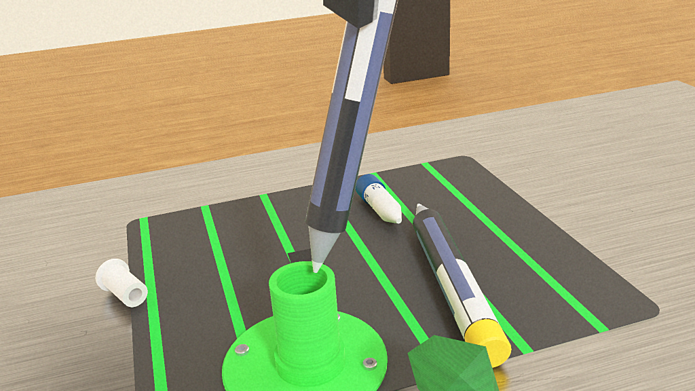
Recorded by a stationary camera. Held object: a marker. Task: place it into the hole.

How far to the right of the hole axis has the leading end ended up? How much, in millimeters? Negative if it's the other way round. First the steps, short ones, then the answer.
Leading end at (315, 271), hole at (301, 279)
Gap along the axis ≈ 0.4 mm
Pushed straight in, it lands at (315, 272)
Its miss has a component of 14.1 px right
Scale that way ≈ 2.25 px/mm
Offset = 14.1 / 2.25 = 6.3 mm
=> 6.3
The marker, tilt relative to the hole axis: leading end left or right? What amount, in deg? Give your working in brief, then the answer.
Leading end at (315, 271)
50 mm back along its center line: (338, 166)
If it were straight, that would be at (305, 171)
The difference has a component of 33.3 px right
At about 2.37 px/mm, that's 33.3 / 2.37 = 14.1 mm
Its rear end leans asin(14.1 / 50) = 16° that way, so its leading end points left
=> 16° left
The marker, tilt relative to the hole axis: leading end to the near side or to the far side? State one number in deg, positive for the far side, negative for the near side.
-8
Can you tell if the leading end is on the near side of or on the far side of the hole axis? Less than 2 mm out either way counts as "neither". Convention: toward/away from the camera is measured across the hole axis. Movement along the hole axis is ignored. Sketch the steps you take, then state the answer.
Leading end at (315, 271), hole at (301, 279)
Gap along the axis ≈ 0.4 mm
Pushed straight in, it lands at (315, 272)
Its miss has a component of 5.3 px to the far side
Scale that way ≈ 1.26 px/mm
Offset = 5.3 / 1.26 = 4.2 mm
=> Far side
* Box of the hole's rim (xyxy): [276, 265, 327, 294]
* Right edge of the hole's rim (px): (327, 276)
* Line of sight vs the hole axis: 56°
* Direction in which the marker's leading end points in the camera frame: [-0.21, 0.93, 0.30]
